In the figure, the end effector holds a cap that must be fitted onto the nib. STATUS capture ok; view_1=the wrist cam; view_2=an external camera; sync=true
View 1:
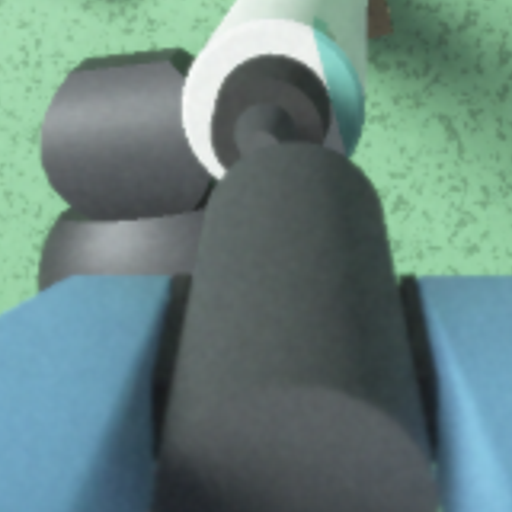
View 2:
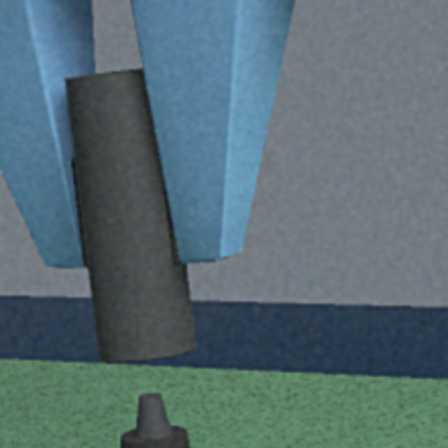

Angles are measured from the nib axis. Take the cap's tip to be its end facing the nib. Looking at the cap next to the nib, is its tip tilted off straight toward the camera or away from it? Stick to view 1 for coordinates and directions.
Its tip is tilted off toward the camera.
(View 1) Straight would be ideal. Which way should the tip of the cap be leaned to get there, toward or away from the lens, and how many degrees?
Away from the lens, 2°
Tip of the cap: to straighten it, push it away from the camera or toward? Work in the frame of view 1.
Away
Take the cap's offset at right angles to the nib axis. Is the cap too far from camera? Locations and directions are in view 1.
Yes
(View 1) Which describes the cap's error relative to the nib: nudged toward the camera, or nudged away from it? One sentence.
It's nudged away from the camera.
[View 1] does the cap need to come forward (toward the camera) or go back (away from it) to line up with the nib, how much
forward, 4.2 mm
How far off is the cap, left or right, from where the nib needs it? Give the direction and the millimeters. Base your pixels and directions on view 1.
4.3 mm right
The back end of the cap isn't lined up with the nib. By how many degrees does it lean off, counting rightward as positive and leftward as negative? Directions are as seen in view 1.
+4°
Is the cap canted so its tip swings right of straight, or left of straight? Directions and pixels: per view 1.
Left
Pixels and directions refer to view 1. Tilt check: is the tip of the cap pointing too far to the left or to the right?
left
